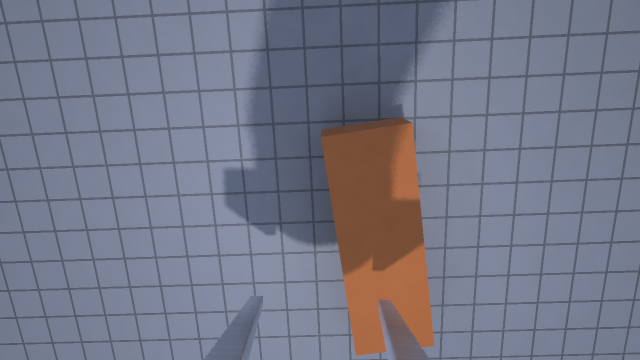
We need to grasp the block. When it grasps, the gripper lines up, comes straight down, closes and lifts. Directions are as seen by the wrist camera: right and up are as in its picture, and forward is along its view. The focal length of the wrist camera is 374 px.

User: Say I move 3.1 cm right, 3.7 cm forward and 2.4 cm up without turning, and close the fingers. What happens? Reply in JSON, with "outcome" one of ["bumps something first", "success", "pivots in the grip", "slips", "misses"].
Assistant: {"outcome": "success"}

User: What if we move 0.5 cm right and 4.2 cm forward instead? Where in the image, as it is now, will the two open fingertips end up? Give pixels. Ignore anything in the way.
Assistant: (282, 275) and (374, 278)

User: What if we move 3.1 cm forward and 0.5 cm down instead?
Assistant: (271, 289) and (369, 292)

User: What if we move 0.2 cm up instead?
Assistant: (263, 296) and (378, 299)

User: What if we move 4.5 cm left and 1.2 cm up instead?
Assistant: (163, 272) and (277, 276)

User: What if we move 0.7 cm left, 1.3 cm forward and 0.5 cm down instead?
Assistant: (252, 301) and (358, 305)

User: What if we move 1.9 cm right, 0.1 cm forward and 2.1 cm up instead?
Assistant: (304, 251) and (419, 255)

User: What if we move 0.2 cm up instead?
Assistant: (263, 294) and (378, 298)
